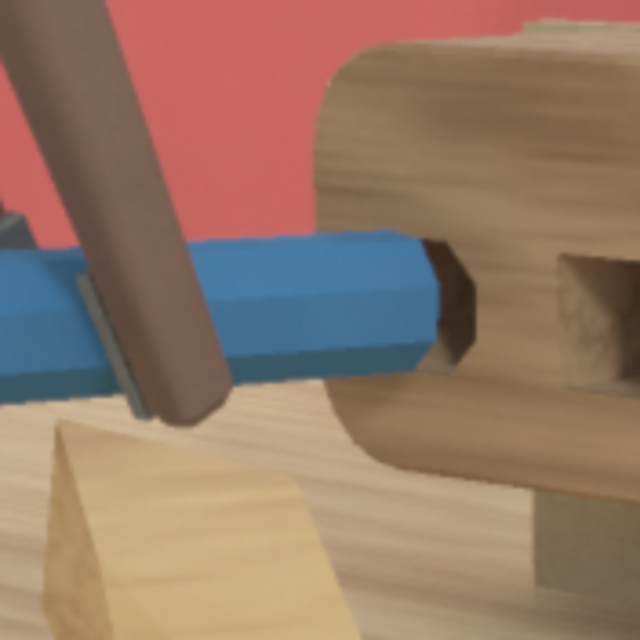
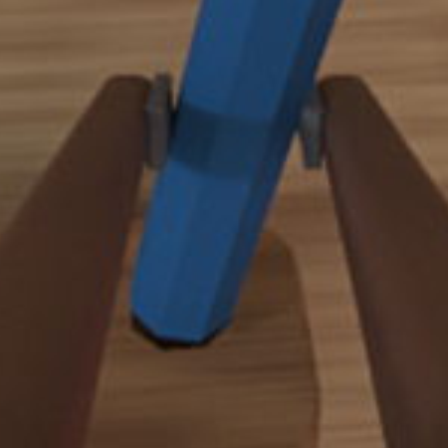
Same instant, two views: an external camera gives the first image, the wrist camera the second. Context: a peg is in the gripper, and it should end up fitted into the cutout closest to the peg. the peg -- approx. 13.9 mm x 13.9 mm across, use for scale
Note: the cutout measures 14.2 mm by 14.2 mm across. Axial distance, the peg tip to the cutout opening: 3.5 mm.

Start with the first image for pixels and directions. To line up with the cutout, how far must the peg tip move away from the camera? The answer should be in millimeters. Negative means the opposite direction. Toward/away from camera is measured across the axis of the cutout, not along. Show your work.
The first image: tip at [402, 300], cutout at [427, 306]
The second image: tip at [180, 297], cutout at [180, 307]
Let g be the gap along the axis, d the offset away from the first image's camera, and s the offset downward in the first image
s ≈ -1.0 mm
In the first image it looks 2.5 mm out along the axis: 0.73 g + 0.68 d = 2.5
In the second image it looks 0.1 mm across the axis (right is positive): 0.98 d - 0.19 s = 0.1
Solving: g = 3.5 mm, d = -0.1 mm
=> 0.1
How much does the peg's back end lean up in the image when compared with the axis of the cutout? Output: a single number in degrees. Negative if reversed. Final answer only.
3
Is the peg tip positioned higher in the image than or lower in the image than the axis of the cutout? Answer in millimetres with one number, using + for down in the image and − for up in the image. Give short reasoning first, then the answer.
Tip at [402, 300], cutout at [427, 306]
Gap along the axis ≈ 3.5 mm
Pushed straight in, it lands at [427, 297]
Its miss has a component of 9.3 px up in the image
Scale that way ≈ 9.56 px/mm
Offset = 9.3 / 9.56 = 1.0 mm
=> -1.0
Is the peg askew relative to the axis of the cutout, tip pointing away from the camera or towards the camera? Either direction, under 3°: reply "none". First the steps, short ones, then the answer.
If it were straight, the peg would be seen about 47° from end-on
It's seen about 60° from end-on
Its back end leans 60 - 47 = 13° away from the camera, so its tip points towards the camera
=> towards
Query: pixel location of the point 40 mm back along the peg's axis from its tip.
[33, 325]
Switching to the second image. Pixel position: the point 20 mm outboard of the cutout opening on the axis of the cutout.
[175, 211]
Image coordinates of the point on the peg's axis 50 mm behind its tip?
[264, 20]
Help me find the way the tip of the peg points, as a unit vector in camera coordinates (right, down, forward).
[-0.21, 0.71, 0.67]
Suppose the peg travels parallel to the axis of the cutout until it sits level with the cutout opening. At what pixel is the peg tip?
[181, 313]
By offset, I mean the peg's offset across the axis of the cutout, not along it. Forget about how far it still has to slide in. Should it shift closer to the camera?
No
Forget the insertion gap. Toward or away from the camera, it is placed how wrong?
Too much toward the camera
